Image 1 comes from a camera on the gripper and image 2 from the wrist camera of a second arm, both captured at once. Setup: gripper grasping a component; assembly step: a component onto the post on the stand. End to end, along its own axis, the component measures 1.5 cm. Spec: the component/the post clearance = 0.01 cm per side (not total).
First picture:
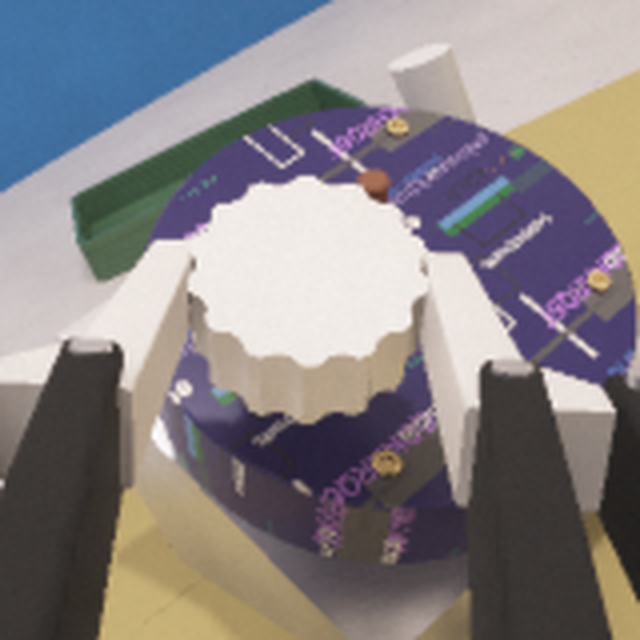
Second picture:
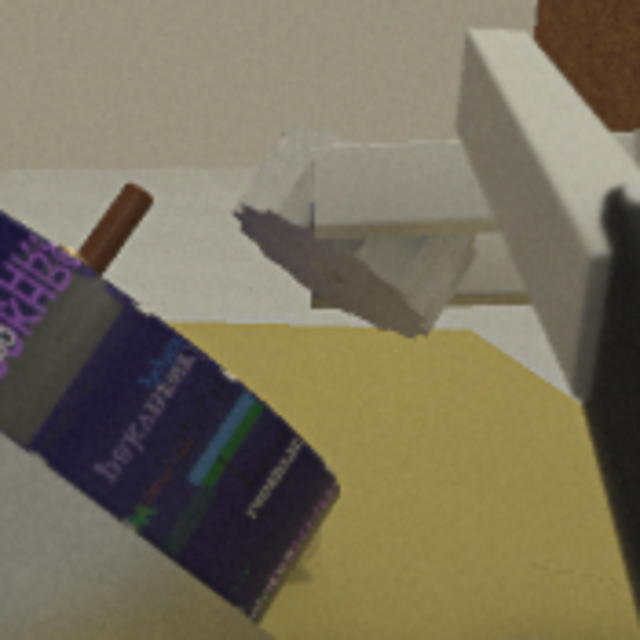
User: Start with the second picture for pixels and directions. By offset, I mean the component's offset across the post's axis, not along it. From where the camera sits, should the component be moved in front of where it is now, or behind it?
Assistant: behind

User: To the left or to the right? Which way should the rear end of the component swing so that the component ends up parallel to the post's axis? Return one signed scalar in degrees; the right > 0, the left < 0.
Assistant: 0.8
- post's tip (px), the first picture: (374, 178)
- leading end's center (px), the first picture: (305, 325)
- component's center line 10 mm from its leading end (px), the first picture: (307, 285)
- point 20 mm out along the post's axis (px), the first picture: (383, 94)
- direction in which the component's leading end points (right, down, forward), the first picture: [-0.03, 0.59, 0.80]
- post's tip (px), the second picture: (141, 190)
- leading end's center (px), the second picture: (328, 273)
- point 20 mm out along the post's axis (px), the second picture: (209, 94)
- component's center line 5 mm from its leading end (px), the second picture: (345, 246)
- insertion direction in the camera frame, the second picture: [-0.56, 0.79, -0.26]
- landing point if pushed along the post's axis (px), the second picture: (319, 286)
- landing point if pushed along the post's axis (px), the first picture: (305, 335)

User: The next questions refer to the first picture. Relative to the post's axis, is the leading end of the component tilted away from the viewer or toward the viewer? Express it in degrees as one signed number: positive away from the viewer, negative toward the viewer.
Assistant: -0.8
